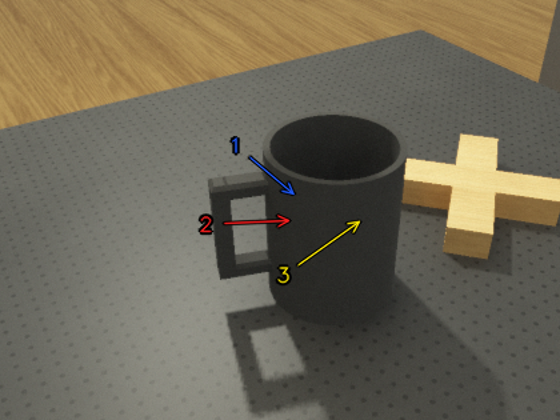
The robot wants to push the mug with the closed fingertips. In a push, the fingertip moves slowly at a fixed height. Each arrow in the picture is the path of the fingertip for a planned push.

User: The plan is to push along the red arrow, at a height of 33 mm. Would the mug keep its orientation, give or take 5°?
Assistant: No.
